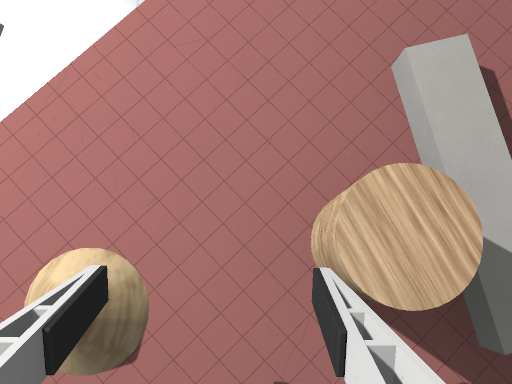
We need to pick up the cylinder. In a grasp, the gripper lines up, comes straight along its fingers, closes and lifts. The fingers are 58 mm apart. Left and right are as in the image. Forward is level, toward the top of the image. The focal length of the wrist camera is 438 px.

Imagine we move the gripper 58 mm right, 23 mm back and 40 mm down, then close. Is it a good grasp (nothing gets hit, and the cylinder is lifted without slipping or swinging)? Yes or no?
No

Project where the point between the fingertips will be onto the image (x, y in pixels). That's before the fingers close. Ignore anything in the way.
(374, 342)
